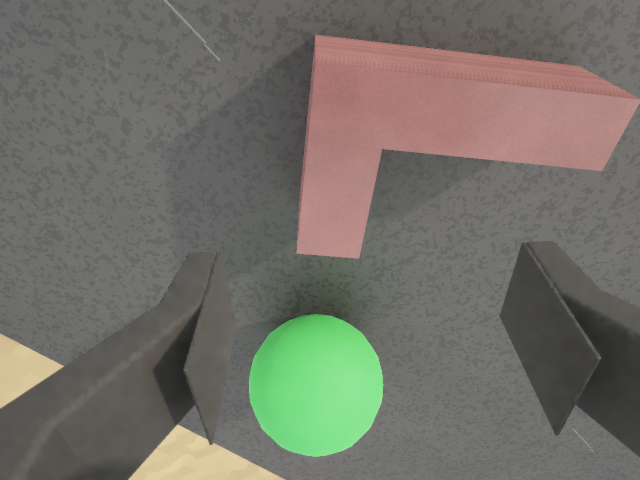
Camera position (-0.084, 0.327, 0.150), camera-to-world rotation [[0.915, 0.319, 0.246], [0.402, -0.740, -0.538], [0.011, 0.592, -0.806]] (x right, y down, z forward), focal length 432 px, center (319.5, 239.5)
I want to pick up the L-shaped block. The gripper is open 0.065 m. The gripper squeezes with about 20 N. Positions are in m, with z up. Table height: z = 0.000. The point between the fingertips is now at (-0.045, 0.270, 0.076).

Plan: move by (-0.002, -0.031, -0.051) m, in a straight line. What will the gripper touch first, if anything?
Nothing

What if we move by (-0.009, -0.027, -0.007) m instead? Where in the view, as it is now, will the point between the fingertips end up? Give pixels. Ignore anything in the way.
(291, 325)

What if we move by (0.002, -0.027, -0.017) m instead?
(328, 310)

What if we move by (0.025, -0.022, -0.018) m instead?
(401, 318)
